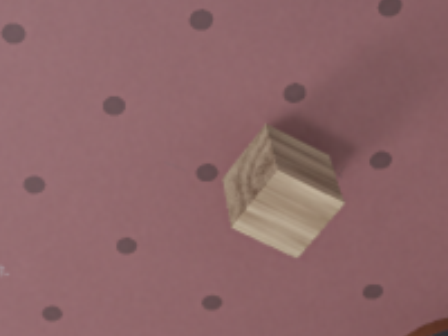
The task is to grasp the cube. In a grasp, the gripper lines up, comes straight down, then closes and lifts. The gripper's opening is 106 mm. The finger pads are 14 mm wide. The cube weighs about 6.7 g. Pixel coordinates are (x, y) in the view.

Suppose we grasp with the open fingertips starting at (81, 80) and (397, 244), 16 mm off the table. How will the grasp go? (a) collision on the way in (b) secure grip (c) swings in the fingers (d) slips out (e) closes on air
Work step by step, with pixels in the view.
Way in: clear.
The fingers overlap it by 6 mm from their tips.
Width at the pads: 21 mm
Once gripped, the pads press on it head-on.
Weight: about 6.7 g
Center of mass: (281, 190), 6 mm horizontally from the middle of where it's gripped
The pads can hold that.
Answer: b
